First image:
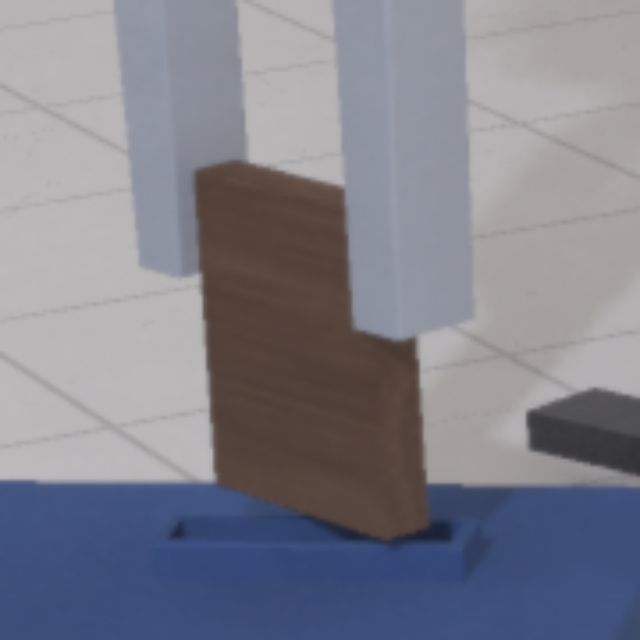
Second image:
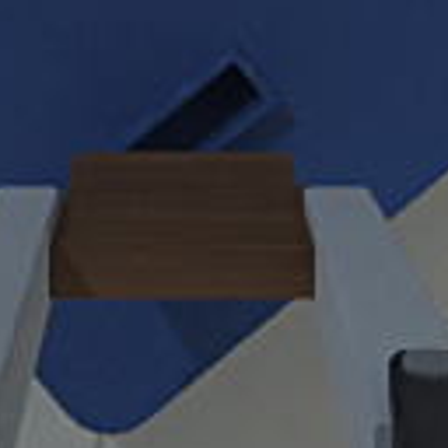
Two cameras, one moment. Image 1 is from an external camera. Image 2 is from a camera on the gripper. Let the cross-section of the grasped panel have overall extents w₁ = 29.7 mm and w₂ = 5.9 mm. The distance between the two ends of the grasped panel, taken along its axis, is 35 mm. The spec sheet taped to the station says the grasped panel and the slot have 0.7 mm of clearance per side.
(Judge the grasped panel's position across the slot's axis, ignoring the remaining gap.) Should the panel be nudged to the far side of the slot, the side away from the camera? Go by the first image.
No

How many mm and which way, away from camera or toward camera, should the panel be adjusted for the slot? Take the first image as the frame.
3.5 mm toward the camera.

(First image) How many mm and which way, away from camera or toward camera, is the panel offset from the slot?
3.5 mm away from the camera.

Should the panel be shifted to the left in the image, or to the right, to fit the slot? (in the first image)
It should be shifted to the left.

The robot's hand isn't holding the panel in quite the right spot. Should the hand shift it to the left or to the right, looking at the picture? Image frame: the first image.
It should shift it to the left.
